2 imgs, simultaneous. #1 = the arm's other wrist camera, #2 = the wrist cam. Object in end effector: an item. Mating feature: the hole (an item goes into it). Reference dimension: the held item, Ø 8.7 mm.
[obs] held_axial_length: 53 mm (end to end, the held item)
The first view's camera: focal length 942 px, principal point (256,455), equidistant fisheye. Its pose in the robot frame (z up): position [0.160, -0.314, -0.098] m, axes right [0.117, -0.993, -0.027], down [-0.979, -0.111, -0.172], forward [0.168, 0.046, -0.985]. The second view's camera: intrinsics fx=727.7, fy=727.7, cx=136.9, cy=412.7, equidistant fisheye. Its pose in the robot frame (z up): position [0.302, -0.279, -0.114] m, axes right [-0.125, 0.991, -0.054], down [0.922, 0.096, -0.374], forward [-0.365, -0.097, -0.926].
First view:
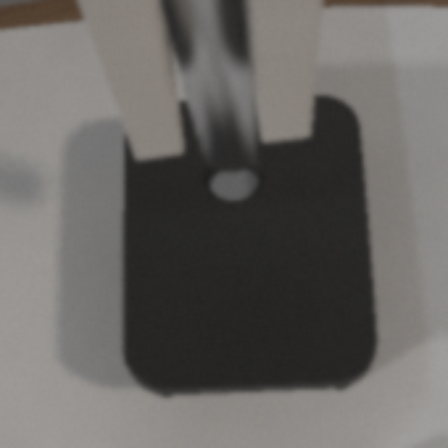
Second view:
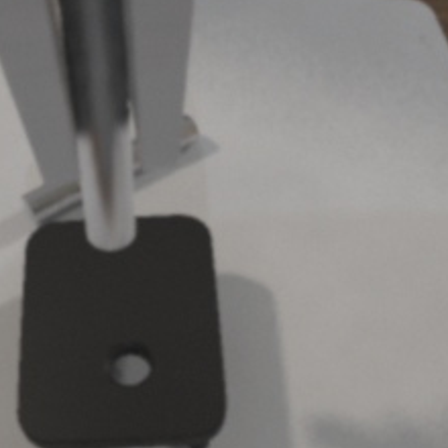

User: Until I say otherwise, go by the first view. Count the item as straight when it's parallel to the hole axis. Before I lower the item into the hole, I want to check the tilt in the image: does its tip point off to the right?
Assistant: Yes
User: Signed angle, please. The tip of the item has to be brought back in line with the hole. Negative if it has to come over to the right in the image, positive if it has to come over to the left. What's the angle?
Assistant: 2°
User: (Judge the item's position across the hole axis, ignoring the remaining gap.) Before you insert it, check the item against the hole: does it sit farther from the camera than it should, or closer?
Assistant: Closer
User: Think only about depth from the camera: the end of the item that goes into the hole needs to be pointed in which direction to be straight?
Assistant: Toward the camera
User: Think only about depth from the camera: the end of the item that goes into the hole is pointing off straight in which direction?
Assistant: Away from the camera
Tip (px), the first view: (230,145)
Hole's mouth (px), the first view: (233,176)
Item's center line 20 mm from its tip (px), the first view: (218,81)
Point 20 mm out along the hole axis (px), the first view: (227,120)
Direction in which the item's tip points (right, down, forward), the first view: [0.05, 0.10, 0.99]
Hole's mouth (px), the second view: (128,363)
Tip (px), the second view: (111,231)
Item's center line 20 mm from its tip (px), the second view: (104,150)
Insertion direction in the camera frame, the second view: [0.05, 0.37, 0.93]
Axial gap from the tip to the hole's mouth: 31.7 mm
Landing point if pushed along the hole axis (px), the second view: (123,317)
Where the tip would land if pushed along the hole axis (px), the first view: (240,232)
